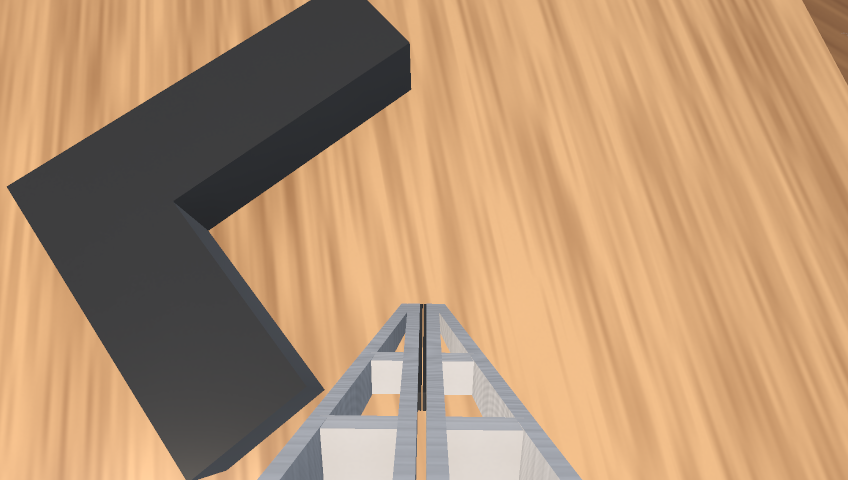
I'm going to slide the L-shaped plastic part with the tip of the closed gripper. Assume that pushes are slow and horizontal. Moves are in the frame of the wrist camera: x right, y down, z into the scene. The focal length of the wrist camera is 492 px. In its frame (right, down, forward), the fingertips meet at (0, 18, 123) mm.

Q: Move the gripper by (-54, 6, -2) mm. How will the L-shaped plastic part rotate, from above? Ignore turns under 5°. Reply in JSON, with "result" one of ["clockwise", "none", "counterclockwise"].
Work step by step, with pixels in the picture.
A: The push goes from (423, 310) to (201, 336).
In the picture, it goes mostly left.
The center of mass is at (223, 197). Projected to the push's height, it's at (231, 206).
The push's line passes below the center of mass.
Pushing left, below the center of mass, turns it clockwise.
Answer: {"result": "clockwise"}
